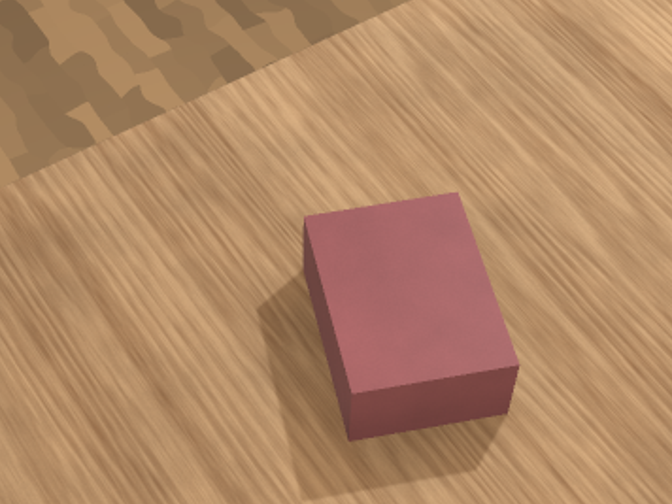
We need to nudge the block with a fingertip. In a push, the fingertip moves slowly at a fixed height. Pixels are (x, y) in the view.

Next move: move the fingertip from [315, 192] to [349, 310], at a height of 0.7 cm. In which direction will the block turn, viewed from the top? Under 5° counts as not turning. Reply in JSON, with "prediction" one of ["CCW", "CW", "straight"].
{"prediction": "CCW"}
